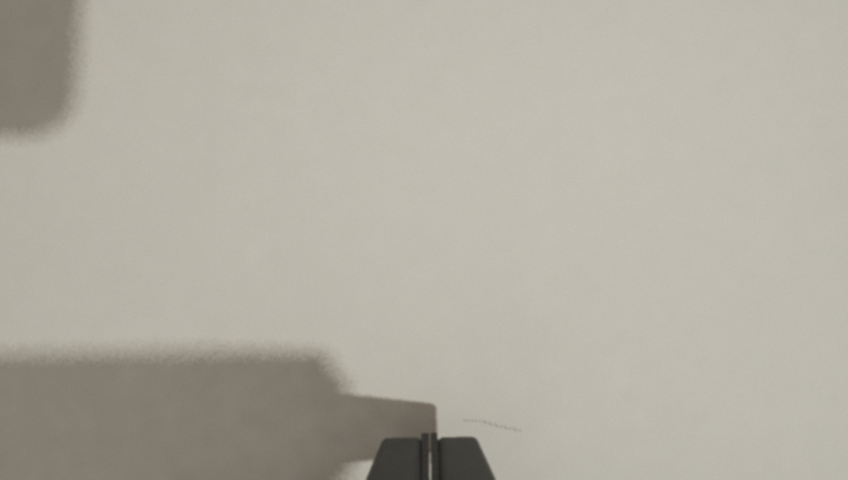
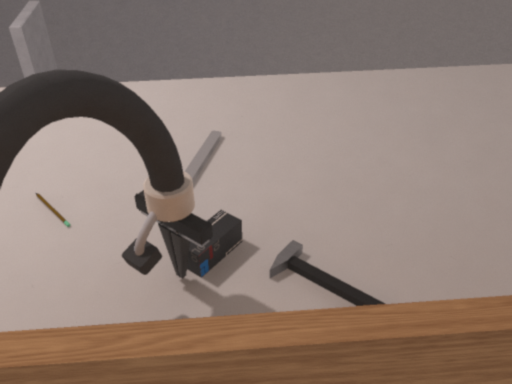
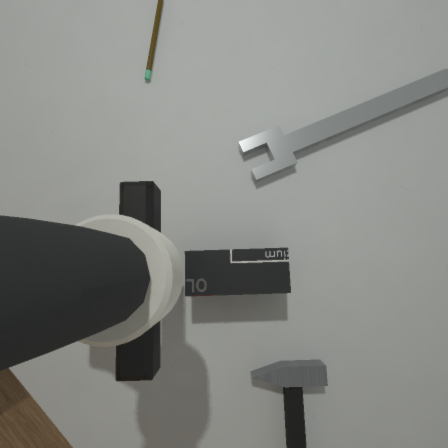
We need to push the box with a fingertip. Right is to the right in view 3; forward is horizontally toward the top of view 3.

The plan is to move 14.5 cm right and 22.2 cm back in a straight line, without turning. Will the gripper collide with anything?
Yes.
